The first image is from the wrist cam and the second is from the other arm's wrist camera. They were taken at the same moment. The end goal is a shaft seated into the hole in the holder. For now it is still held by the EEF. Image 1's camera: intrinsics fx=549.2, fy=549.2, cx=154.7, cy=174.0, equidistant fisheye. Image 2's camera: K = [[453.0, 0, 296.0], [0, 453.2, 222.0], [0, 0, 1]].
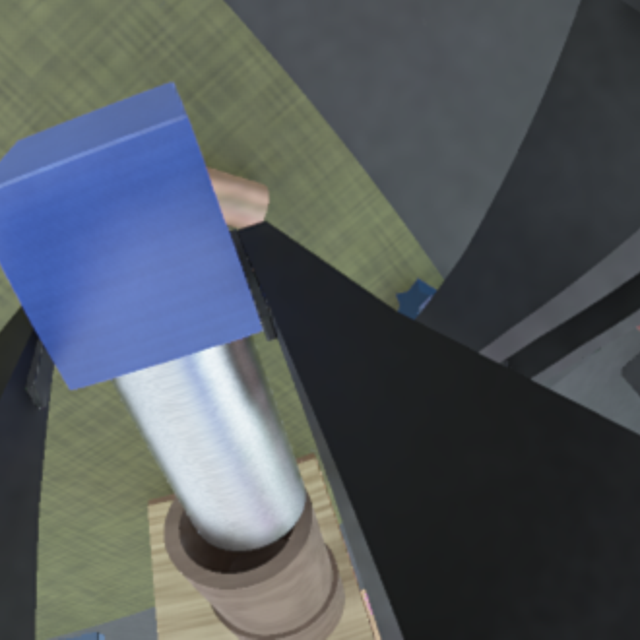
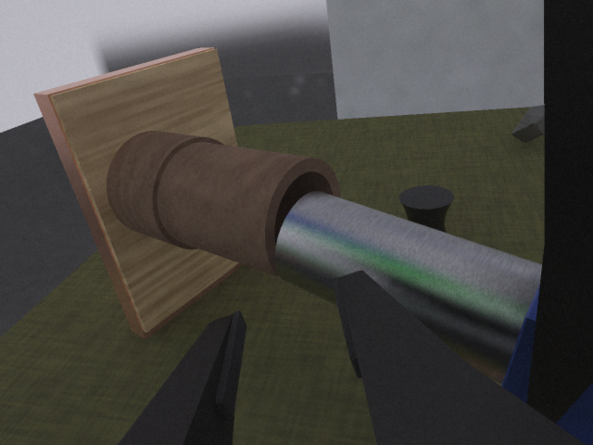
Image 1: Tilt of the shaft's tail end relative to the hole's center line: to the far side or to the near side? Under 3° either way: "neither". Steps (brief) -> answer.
If it were straight, the shaft would be seen about 30° from end-on
It's seen about 38° from end-on
Its tail end leans 38 - 30 = 8° to the far side, so its tip points to the near side
=> far side
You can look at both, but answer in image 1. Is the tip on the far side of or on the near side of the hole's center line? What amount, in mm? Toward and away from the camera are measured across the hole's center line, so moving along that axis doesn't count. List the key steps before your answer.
Image 1: tip at [248, 502], hole at [236, 520]
Image 2: tip at [305, 237], hole at [306, 220]
Let g be the gap along the axis, d the offset away from image 1's camera, and s the offset to the right in image 1
s ≈ 5.3 mm
In image 1 it looks 2.9 mm out along the axis: 0.49 g + 0.87 d - 0.03 s = 2.9
In image 2 it looks 0.8 mm out along the axis: 0.82 g + 0.43 d - 0.37 s = 0.8
Solving: g = 2.2 mm, d = 2.3 mm
=> far side, 2.3 mm
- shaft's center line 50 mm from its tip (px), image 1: [190, 377]
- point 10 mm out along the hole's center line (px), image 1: [227, 505]
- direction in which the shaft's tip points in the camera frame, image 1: [0.35, 0.89, 0.29]
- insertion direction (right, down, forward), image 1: [0.34, 0.85, 0.41]
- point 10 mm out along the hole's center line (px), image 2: [331, 226]
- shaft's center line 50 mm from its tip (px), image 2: [453, 296]
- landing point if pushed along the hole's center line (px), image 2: [299, 235]
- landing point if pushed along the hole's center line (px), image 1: [250, 506]
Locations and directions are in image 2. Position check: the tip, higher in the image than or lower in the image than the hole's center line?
lower
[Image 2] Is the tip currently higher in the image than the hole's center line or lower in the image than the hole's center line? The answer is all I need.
lower
